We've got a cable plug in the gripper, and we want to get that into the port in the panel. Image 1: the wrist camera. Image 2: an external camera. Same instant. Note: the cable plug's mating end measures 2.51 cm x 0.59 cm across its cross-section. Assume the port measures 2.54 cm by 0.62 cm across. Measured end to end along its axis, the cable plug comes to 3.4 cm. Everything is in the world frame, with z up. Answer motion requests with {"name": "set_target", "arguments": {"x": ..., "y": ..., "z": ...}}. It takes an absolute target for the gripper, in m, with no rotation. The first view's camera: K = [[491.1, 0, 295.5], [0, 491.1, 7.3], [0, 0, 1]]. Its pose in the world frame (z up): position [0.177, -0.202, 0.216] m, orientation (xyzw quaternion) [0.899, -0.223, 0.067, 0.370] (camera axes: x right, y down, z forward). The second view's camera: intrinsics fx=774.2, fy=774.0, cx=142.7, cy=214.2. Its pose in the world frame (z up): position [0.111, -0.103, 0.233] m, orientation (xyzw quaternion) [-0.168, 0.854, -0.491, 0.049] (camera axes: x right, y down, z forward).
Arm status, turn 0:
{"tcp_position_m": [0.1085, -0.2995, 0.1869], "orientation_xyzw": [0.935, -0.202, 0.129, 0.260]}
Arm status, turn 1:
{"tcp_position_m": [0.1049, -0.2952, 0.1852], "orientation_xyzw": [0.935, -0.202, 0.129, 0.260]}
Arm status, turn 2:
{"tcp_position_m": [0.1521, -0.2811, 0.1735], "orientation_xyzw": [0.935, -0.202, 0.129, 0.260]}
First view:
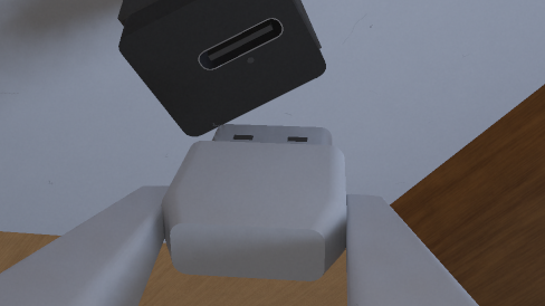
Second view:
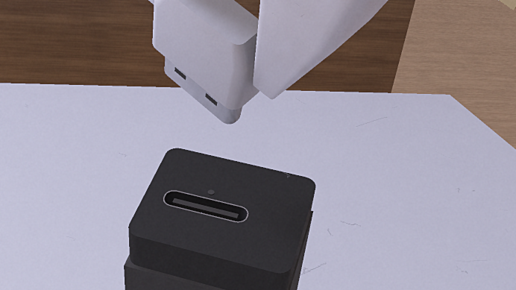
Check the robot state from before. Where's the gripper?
[0.1521, -0.2811, 0.1735]
